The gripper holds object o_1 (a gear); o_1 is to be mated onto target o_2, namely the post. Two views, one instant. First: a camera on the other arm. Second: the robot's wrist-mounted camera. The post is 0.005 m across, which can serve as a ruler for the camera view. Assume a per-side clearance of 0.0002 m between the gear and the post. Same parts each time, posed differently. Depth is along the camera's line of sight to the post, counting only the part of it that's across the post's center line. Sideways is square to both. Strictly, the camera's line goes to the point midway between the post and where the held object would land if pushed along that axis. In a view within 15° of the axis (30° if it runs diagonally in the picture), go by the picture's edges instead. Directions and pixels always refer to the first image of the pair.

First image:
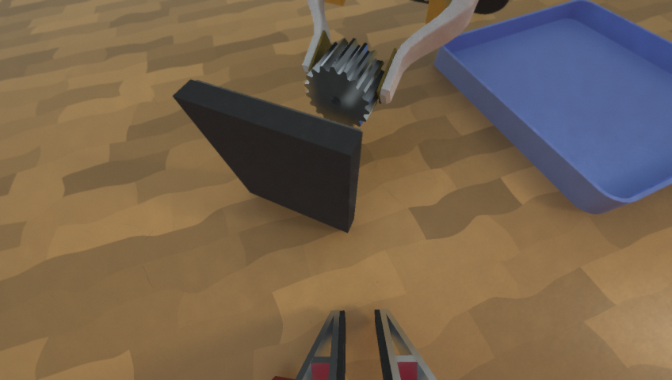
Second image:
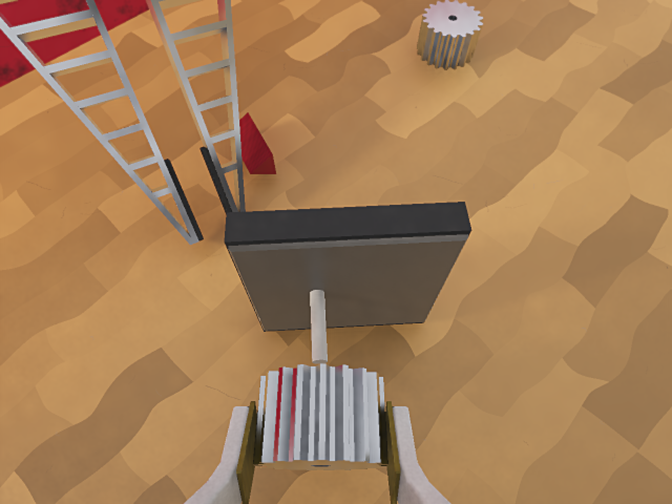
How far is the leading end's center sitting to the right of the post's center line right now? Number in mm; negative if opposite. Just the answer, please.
-5
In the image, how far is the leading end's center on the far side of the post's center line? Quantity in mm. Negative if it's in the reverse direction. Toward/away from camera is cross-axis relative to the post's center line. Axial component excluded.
-8

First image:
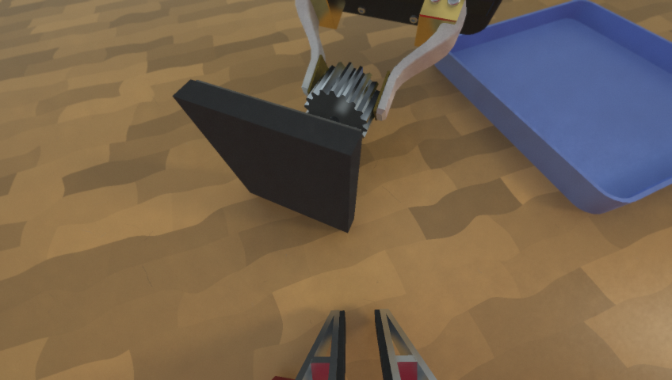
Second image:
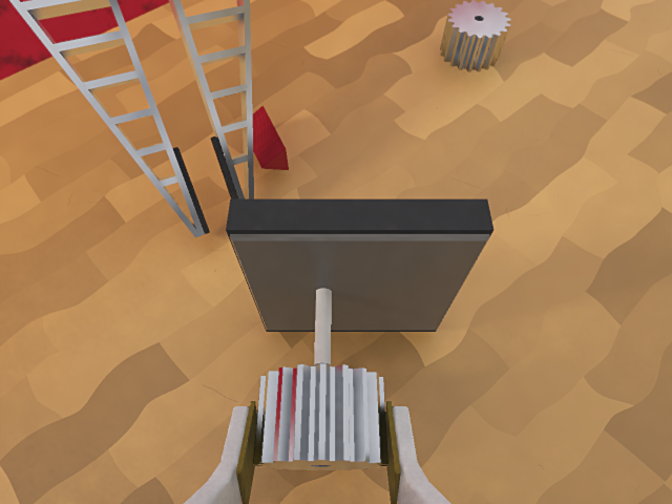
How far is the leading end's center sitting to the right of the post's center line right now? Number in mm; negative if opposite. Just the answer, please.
0
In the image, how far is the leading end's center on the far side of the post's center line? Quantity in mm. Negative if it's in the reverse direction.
0

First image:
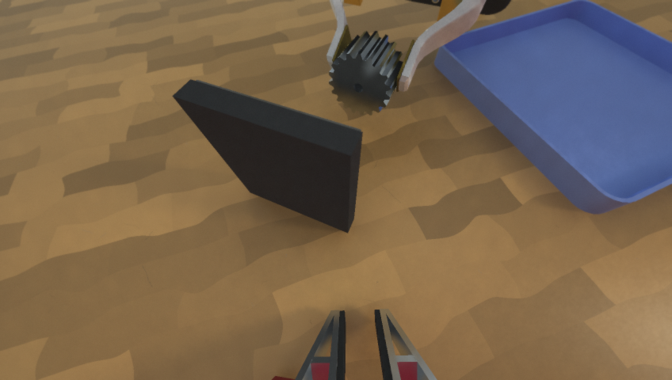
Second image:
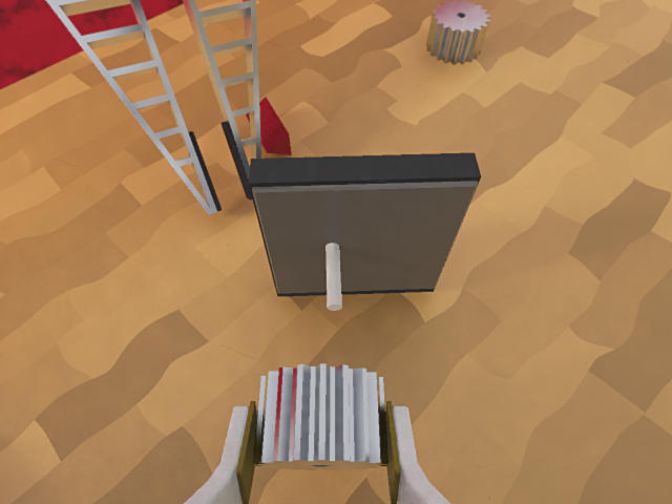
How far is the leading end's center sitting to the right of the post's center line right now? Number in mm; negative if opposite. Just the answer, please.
2
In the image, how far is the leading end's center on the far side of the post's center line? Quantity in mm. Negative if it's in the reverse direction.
-7

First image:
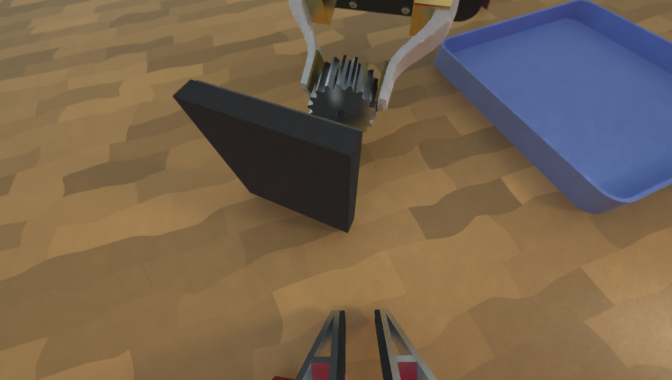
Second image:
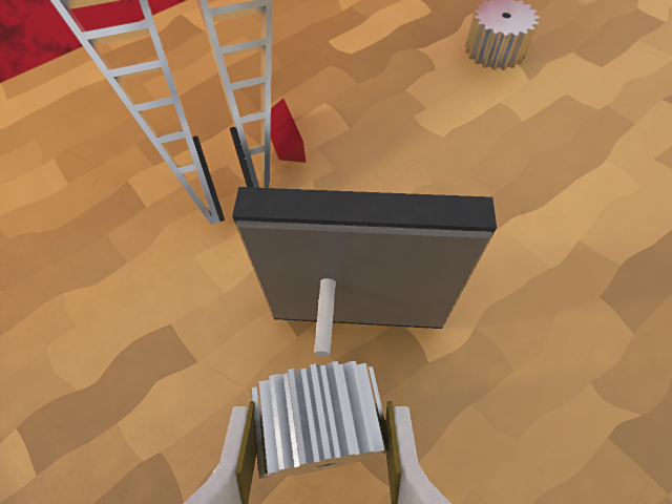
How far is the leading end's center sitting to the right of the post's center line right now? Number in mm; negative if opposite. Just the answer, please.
1
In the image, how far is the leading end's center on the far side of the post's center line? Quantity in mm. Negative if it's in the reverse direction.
-2
